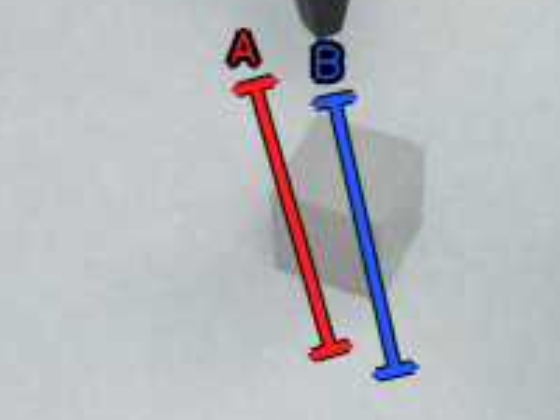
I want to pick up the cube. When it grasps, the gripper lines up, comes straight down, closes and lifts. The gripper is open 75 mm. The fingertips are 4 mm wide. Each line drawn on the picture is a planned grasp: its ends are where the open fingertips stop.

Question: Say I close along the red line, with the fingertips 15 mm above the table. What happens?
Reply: It slips out as the fingers close.
